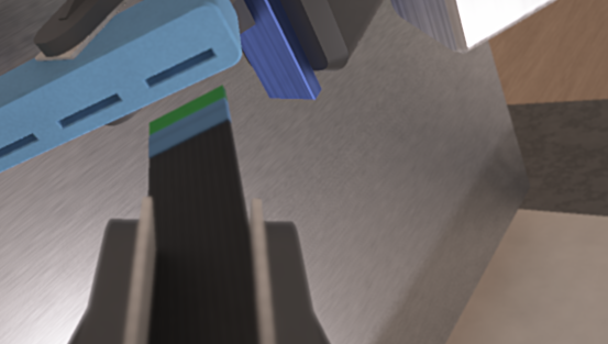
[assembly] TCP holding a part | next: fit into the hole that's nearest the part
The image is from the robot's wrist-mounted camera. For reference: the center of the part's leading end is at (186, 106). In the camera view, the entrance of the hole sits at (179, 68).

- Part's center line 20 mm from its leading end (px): (192, 181)
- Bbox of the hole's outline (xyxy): [143, 48, 215, 87]
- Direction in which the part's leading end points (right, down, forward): [-0.06, -0.62, 0.79]
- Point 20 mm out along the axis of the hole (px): (176, 128)

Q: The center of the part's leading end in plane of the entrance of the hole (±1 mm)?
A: No
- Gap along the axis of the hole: 1.82 cm
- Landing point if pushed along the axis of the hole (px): (187, 53)
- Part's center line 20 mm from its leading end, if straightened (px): (185, 185)

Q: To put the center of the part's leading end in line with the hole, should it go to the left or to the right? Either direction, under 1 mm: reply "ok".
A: Left

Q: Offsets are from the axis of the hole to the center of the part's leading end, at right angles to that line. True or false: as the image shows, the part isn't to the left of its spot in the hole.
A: True

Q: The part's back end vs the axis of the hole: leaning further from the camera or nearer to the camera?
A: Nearer

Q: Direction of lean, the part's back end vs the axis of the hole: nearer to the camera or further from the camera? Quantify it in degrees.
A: 2 degrees nearer

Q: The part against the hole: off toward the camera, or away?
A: toward the camera

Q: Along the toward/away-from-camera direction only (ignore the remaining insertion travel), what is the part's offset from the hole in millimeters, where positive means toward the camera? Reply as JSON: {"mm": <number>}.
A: {"mm": 3.6}

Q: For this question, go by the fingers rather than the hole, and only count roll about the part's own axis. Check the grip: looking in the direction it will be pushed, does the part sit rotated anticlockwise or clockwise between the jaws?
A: It sits rotated anticlockwise between the jaws.

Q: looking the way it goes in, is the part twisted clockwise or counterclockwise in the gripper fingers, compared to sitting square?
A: counterclockwise

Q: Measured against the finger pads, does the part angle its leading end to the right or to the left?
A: Left

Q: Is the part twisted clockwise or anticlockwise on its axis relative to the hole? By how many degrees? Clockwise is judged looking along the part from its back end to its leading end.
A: 1 degree anticlockwise
